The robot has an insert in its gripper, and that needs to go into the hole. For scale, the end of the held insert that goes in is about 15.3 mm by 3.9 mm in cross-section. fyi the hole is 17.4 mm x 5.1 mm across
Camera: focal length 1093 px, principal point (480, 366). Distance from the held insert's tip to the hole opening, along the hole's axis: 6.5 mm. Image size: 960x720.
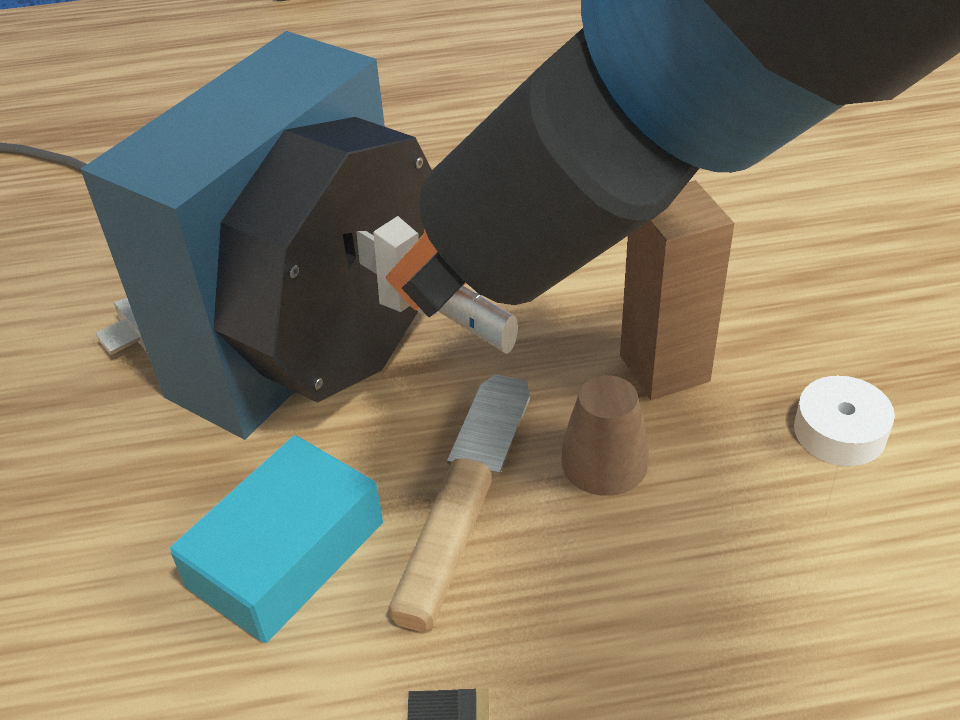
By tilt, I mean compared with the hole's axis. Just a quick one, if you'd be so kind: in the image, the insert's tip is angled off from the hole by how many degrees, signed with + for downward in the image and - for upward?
-8°
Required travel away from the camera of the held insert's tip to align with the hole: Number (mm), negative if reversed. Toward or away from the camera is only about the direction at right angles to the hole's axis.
4
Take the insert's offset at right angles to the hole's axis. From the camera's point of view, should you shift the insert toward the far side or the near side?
The far side
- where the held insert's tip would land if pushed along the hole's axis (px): (347, 238)
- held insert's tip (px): (361, 244)
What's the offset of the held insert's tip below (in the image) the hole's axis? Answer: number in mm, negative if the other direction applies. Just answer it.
-3
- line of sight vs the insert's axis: 53°
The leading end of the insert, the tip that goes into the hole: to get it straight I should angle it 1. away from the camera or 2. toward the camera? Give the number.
2
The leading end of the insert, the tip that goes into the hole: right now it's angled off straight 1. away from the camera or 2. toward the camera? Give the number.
1
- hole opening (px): (349, 248)
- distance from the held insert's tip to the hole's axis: 5 mm
